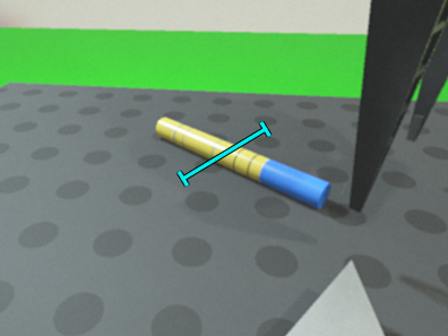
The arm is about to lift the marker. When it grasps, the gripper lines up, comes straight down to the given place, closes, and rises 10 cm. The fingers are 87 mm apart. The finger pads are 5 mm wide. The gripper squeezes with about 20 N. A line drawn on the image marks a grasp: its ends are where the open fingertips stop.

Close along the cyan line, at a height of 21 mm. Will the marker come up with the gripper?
No.
